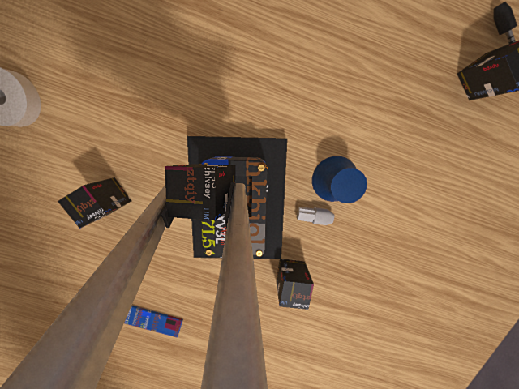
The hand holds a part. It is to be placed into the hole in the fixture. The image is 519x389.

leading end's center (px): (216, 184)
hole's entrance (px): (230, 196)
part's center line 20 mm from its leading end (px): (204, 188)
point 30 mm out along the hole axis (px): (225, 208)
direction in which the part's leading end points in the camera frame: [0.16, -0.17, 0.97]
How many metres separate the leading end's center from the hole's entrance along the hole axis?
Unclear at this size: roughly 0.0050 to 0.0230 m. A closer look would help.
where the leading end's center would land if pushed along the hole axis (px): (221, 179)
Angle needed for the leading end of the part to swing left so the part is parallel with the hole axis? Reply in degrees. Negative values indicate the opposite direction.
10
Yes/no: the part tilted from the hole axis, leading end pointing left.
no
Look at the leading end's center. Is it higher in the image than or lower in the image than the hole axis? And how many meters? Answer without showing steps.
0.0136 m higher
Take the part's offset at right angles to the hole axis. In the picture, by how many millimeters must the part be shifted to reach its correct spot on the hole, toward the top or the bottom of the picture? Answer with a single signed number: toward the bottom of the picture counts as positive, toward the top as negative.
+13.6 mm
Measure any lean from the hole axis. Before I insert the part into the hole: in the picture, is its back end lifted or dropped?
Lifted
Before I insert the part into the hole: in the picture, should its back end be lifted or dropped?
Dropped
